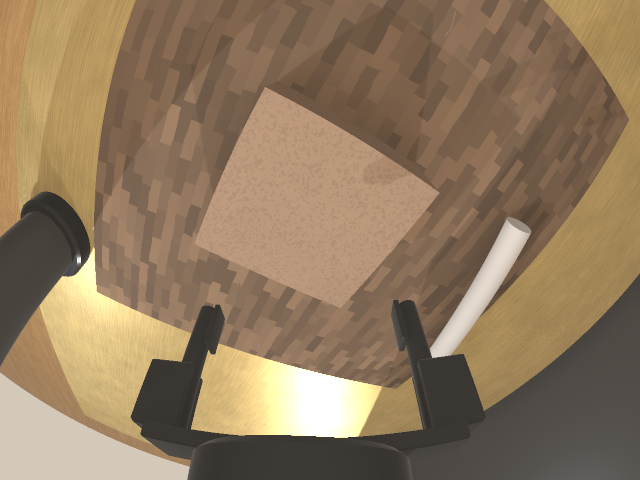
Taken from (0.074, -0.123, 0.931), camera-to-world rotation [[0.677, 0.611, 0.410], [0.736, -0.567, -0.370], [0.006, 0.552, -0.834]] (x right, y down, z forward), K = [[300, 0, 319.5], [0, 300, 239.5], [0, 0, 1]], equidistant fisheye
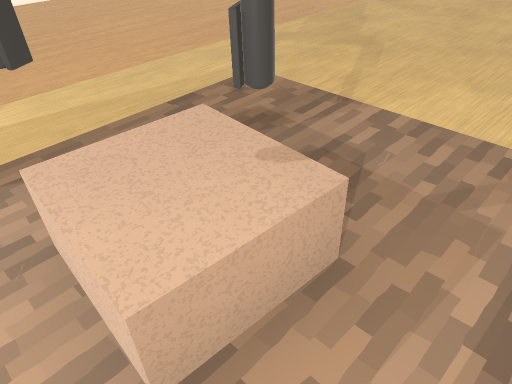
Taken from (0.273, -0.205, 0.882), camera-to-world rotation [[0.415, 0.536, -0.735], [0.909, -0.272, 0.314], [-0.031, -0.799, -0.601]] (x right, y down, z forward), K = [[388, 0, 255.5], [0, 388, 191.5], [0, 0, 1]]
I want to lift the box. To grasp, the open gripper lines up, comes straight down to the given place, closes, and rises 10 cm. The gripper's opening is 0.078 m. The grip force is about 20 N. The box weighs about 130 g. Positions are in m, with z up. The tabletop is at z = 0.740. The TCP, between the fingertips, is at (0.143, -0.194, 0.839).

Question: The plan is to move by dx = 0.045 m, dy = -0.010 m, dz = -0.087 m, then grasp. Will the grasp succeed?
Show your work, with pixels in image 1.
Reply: Open fingertips: (289, 264) and (391, 260)
Their height above the table: 0.012 m
Way in: clear.
The fingers overlap it by 0.036 m from their tips.
They meet a corner or a slope.
That's too steep for friction to hold.
Answer: No
